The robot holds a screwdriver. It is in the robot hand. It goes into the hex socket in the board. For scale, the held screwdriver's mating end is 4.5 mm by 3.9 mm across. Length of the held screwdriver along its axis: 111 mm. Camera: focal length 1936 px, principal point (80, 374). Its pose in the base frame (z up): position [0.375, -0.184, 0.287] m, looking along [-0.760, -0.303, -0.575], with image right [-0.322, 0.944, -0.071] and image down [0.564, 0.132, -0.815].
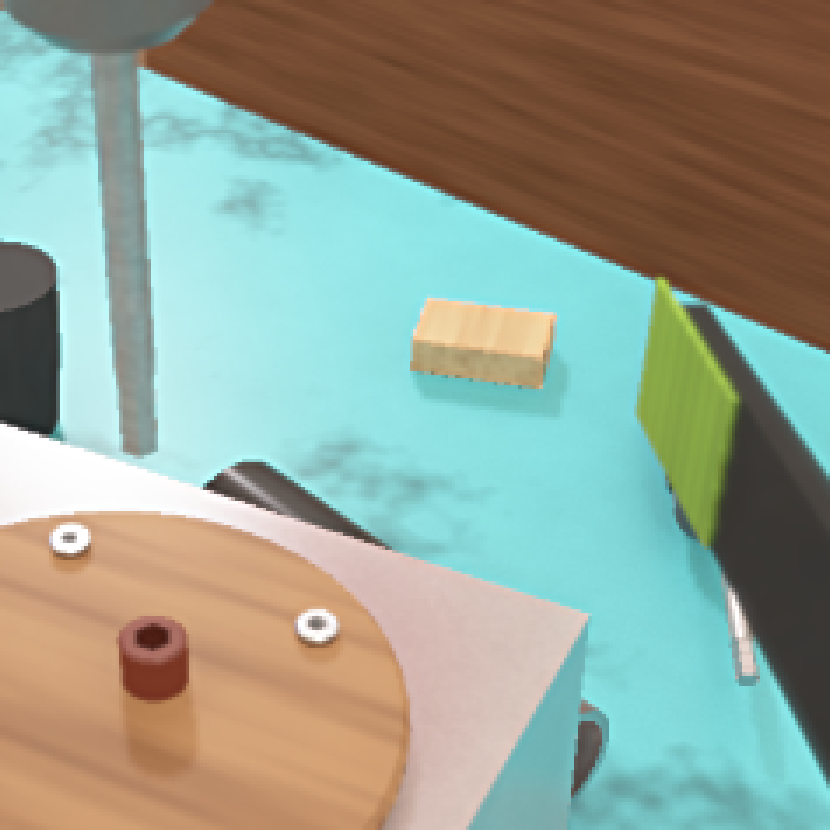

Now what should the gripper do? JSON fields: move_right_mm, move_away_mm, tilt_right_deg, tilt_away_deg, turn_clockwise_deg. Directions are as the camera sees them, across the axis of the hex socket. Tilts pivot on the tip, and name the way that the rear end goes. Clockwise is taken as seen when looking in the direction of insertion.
{"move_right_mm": 0.0, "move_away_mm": 0.0, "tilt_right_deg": 0, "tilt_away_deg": 0, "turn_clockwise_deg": 0}

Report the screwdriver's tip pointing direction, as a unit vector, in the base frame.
[0.00, 0.00, -1.00]

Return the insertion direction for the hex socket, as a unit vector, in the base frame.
[0.00, 0.00, -1.00]

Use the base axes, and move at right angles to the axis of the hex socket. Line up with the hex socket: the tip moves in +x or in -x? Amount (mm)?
0 mm

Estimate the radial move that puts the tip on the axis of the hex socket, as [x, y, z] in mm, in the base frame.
[0.0, 0.0, 0.0]

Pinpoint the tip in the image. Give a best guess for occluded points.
(139, 447)

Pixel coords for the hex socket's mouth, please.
(152, 637)

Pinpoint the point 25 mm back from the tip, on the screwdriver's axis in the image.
(126, 247)

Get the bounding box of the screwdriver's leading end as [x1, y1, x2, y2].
[121, 435, 158, 459]

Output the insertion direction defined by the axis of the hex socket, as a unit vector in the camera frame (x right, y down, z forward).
[0.07, 0.82, 0.57]

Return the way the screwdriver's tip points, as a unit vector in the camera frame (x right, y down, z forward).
[0.07, 0.82, 0.57]

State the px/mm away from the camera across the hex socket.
6.0

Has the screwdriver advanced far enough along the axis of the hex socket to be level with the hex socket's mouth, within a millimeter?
no

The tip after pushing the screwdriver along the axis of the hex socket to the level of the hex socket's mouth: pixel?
(152, 637)

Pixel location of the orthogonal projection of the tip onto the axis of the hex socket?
(139, 447)
